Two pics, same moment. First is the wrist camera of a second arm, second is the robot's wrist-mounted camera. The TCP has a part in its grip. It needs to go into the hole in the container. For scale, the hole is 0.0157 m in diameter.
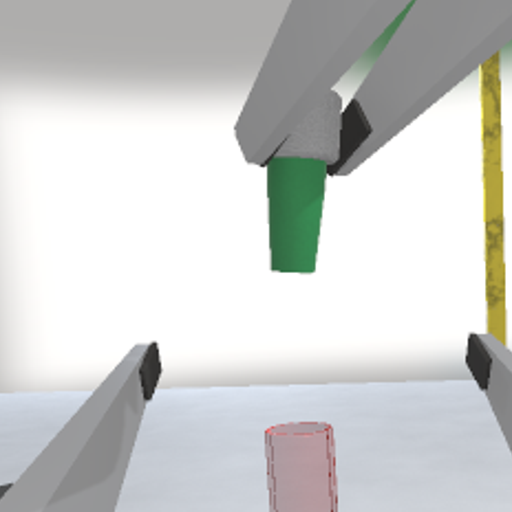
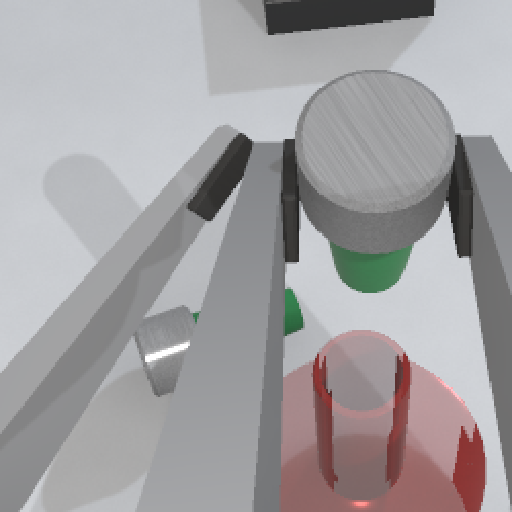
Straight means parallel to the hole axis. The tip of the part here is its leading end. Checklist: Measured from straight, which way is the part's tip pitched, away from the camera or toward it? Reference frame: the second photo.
The tip is pitched 9.5° away from the camera.
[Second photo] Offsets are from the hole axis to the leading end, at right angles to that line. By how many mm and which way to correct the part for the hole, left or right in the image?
1.2 mm left
